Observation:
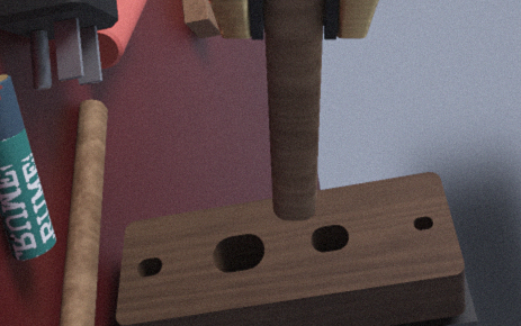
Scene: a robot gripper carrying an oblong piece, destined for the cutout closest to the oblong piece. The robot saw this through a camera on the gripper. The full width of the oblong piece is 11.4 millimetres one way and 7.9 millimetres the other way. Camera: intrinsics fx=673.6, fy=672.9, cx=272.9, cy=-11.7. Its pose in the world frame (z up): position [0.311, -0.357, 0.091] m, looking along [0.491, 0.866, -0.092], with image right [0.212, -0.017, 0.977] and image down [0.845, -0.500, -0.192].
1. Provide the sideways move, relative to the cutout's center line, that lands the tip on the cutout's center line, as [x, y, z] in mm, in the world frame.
[-1.6, 6.8, 5.2]

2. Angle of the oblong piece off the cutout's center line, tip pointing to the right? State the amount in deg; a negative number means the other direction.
-10

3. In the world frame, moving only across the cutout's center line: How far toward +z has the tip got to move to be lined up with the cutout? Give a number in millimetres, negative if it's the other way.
5.2

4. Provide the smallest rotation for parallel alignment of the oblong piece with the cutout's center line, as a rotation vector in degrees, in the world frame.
[2, -10, 0]

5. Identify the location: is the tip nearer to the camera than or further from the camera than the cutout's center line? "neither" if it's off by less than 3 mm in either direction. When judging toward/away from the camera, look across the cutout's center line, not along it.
nearer

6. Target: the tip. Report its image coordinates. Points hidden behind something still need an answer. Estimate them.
(294, 206)

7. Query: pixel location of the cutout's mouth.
(329, 238)

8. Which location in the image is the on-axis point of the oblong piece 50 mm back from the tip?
(294, 85)

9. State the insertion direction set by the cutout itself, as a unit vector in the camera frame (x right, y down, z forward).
[0.20, 0.71, 0.67]

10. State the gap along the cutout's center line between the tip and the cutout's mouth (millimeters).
33.9 mm

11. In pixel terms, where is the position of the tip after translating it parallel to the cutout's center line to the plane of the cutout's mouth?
(315, 263)
